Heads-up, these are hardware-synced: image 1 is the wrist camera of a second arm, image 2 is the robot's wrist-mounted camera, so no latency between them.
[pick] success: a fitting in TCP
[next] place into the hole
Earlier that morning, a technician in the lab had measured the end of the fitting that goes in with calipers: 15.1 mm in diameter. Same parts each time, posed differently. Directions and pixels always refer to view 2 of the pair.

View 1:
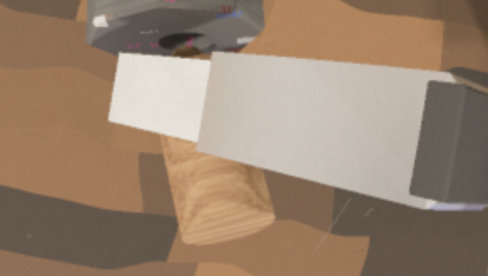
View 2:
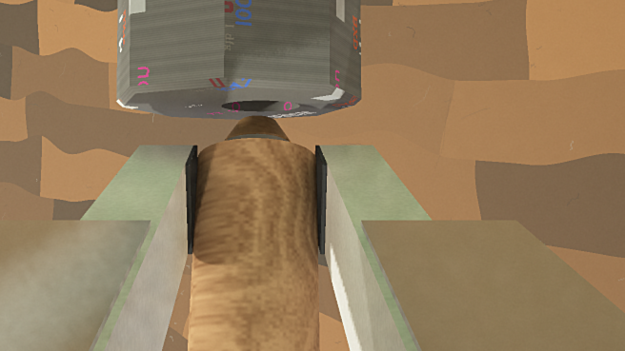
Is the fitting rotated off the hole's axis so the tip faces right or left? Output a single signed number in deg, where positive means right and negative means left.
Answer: 1

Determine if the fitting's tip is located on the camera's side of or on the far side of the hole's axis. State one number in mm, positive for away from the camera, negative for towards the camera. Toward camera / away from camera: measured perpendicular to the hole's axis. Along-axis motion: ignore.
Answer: -0.1
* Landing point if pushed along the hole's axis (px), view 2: (257, 106)
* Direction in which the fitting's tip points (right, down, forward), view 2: [0.02, -0.94, 0.35]
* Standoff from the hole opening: 3.8 mm

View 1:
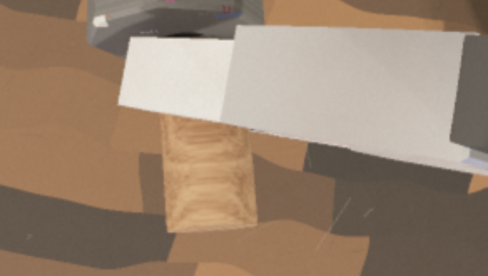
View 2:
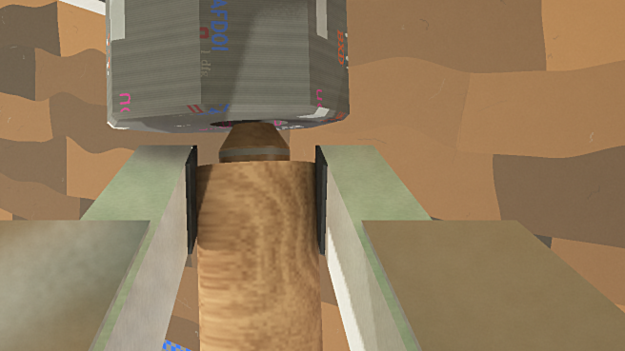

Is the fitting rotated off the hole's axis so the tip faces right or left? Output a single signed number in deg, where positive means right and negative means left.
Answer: -1

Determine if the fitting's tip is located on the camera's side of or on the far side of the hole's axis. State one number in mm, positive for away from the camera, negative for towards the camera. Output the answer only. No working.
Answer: -4.1
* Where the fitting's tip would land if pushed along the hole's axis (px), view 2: (253, 121)
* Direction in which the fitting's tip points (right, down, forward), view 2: [-0.04, -1.00, 0.08]
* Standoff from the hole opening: 0.7 mm

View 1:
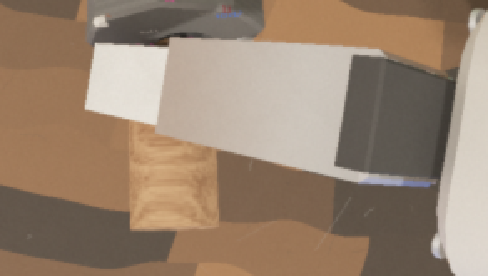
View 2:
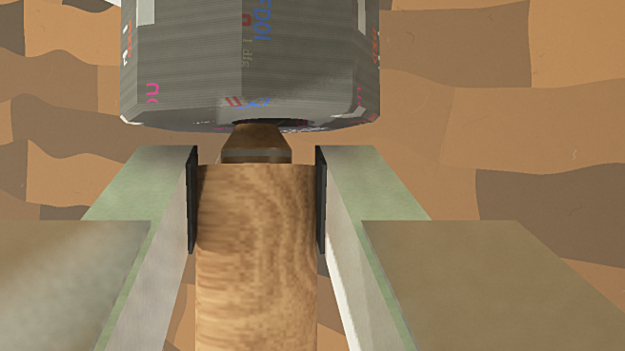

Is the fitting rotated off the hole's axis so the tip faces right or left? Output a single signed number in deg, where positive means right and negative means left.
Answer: 0

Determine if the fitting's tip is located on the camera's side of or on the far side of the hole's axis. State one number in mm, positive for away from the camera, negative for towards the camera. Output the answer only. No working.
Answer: 3.4
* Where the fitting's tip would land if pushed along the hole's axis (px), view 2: (256, 124)
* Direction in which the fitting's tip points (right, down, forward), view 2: [0.00, -1.00, 0.06]
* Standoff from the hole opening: 0.1 mm
